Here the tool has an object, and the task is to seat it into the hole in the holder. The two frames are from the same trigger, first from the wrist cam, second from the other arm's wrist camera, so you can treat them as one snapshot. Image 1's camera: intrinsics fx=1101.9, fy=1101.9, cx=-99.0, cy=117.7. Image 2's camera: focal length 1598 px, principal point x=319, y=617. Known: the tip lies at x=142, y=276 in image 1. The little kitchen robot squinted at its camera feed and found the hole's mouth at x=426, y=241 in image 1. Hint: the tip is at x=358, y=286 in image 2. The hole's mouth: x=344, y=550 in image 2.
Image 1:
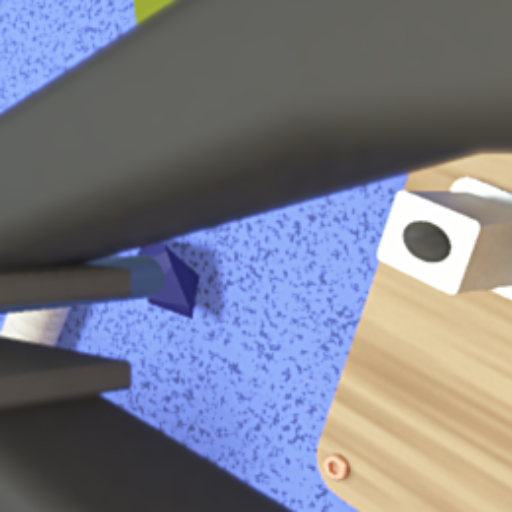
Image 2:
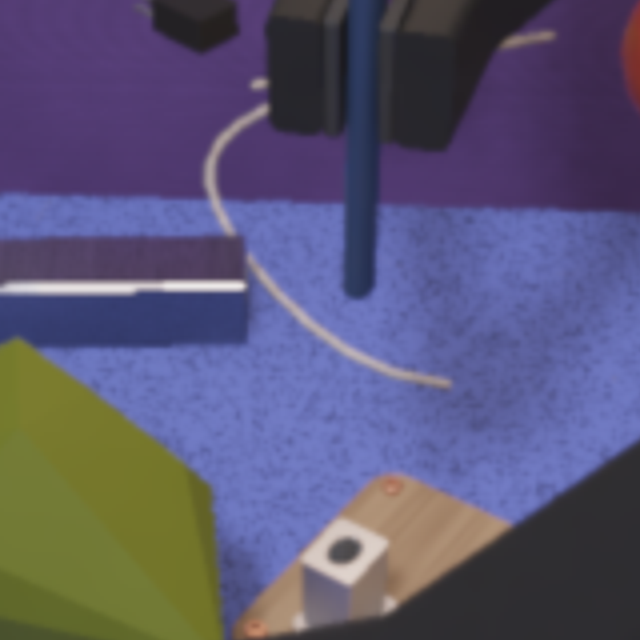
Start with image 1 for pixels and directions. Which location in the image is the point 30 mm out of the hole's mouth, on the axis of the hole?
x=302, y=248
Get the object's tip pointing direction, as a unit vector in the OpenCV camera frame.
[0.83, 0.01, 0.56]
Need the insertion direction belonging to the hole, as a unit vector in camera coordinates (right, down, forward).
[0.83, 0.03, 0.56]
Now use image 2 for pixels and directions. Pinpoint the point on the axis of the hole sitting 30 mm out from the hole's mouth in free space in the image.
x=344, y=433
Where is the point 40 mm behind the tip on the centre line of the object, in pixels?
x=366, y=58
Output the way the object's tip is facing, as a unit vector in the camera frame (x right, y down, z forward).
[-0.01, 0.65, 0.76]
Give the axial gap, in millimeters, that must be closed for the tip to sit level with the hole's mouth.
61.9 mm
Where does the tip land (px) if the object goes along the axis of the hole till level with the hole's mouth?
x=356, y=550
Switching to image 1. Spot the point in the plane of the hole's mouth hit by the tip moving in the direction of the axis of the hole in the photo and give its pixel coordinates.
x=430, y=256
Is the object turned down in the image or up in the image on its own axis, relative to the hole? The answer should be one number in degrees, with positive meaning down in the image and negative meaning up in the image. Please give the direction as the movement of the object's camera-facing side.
-21
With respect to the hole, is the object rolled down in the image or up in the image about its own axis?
up
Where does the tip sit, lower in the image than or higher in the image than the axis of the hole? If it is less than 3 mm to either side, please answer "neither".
neither
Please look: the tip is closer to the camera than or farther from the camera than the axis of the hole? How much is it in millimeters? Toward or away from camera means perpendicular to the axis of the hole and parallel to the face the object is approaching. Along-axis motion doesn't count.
closer, 0.4 mm
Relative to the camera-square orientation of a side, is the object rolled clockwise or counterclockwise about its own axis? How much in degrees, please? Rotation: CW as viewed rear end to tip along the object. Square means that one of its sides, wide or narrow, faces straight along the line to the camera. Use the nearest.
clockwise, 9 deg
